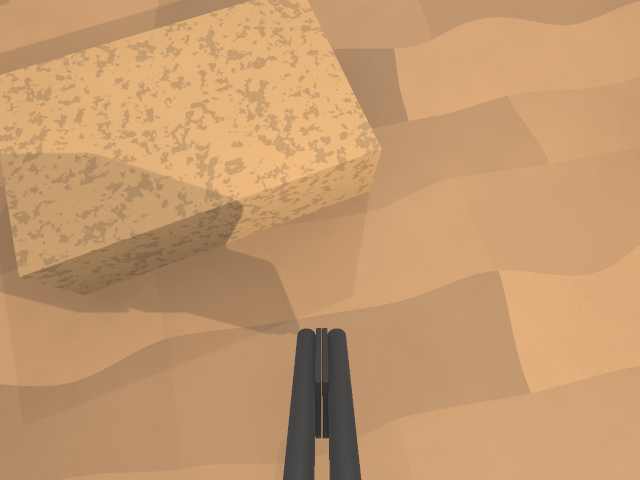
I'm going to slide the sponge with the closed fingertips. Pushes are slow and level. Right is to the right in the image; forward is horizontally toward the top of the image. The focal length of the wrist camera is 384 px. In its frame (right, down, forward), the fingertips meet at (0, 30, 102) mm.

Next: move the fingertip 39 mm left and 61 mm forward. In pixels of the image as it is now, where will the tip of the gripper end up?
(198, 150)

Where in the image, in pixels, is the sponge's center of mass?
(193, 139)

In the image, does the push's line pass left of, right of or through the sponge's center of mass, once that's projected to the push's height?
Through it

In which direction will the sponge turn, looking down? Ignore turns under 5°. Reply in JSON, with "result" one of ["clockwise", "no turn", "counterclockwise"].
{"result": "no turn"}

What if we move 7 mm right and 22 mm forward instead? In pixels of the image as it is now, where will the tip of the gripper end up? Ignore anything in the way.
(345, 271)

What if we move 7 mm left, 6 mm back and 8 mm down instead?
(297, 377)
